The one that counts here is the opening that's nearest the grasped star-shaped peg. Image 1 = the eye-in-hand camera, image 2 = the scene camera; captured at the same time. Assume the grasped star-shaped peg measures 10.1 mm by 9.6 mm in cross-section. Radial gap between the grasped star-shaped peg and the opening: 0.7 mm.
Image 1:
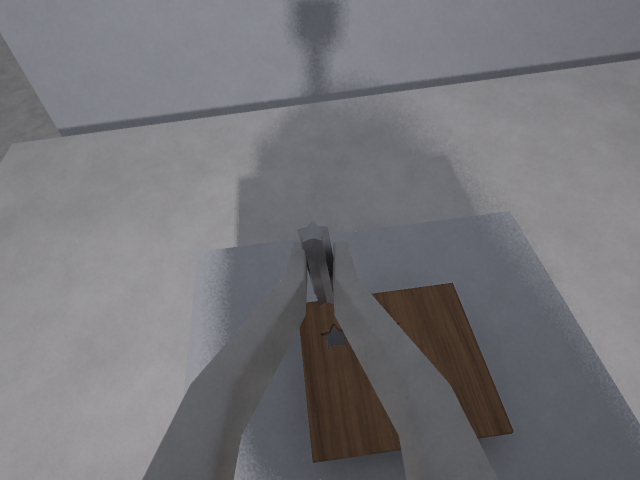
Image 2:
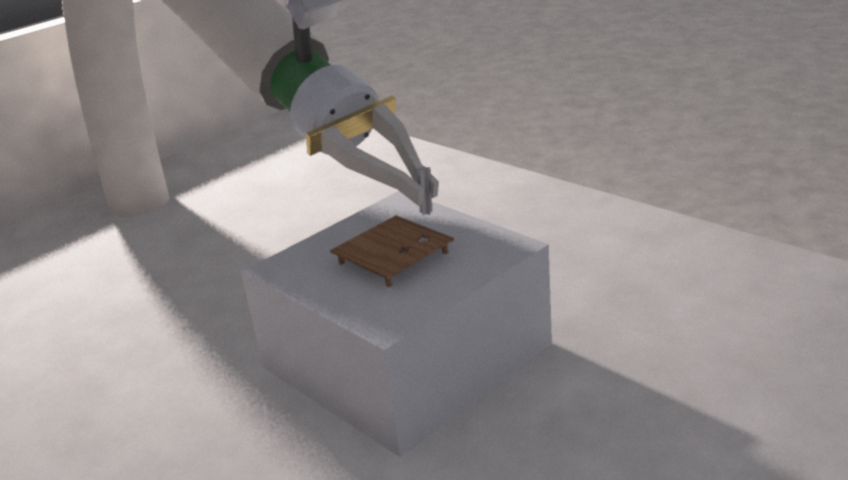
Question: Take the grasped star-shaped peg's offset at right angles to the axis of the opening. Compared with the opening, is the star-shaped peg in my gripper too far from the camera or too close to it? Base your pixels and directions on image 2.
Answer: It's too close to the camera.
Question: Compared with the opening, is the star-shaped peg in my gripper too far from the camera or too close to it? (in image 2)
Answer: It's too close to the camera.
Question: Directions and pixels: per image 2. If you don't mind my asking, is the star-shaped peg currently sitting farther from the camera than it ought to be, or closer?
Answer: closer
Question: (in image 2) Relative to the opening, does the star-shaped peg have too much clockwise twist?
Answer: Yes.
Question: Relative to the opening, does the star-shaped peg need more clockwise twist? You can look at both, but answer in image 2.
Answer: No.
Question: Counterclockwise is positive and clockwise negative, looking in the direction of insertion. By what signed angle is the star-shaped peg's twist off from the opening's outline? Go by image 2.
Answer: -7°
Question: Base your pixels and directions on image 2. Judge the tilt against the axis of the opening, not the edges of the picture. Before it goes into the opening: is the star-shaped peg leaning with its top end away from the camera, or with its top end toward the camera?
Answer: away
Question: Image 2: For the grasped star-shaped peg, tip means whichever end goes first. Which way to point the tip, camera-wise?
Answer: Away from the camera.
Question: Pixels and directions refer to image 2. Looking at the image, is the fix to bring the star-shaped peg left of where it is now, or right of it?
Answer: The fix is to bring it left.
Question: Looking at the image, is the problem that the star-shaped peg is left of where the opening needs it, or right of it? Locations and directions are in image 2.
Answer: It's right of it.
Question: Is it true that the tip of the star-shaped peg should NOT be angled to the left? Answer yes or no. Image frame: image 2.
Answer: yes
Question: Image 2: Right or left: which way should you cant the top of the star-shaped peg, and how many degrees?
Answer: Left, 3 degrees
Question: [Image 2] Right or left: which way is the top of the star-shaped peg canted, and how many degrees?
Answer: Right, 3 degrees
